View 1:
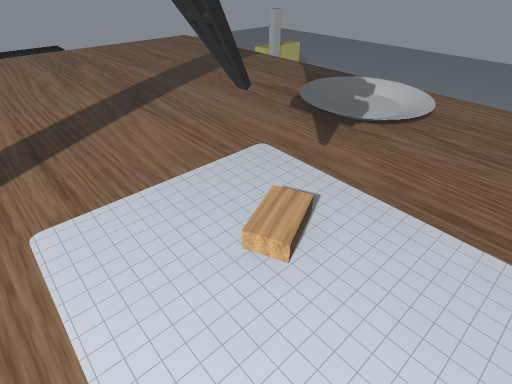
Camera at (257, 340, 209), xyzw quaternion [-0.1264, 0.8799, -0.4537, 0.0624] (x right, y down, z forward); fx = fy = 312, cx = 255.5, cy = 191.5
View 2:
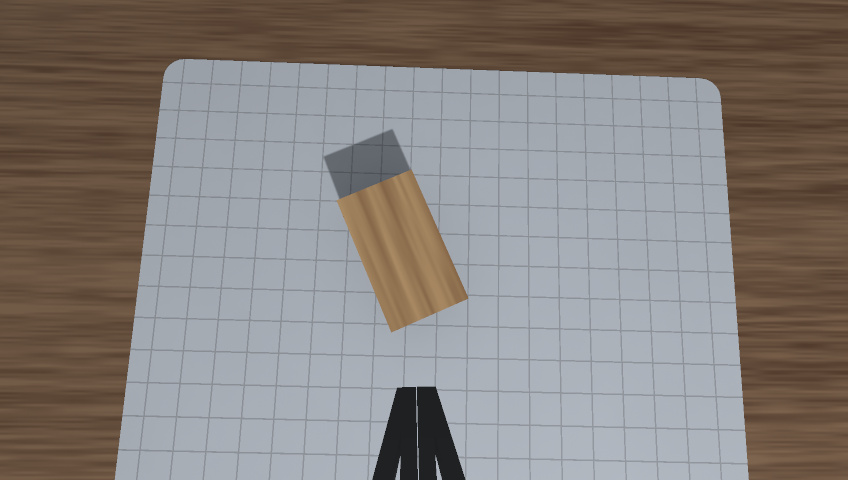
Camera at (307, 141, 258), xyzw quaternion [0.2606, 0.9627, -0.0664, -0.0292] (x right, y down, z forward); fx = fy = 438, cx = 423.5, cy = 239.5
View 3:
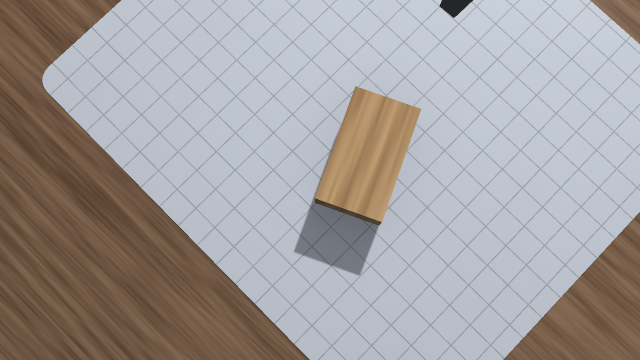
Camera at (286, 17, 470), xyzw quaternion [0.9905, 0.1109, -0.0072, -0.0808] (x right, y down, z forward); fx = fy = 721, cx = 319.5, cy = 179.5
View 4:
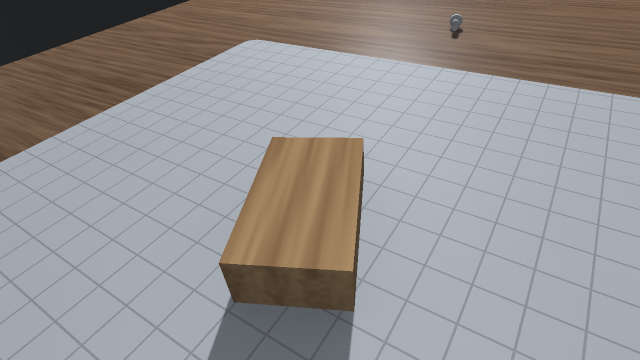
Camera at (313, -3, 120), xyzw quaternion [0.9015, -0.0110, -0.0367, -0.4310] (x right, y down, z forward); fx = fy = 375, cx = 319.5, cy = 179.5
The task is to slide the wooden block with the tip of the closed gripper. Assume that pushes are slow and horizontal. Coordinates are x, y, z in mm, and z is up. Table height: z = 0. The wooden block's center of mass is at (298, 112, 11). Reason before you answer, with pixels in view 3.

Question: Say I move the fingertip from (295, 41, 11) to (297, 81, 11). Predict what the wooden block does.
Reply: Center of mass: (367, 156)
Path: (339, 264) to (355, 203)
The line of the push goes through the center of mass.
That leaves almost no lever to turn it.
Answer: It slides along with almost no turn.
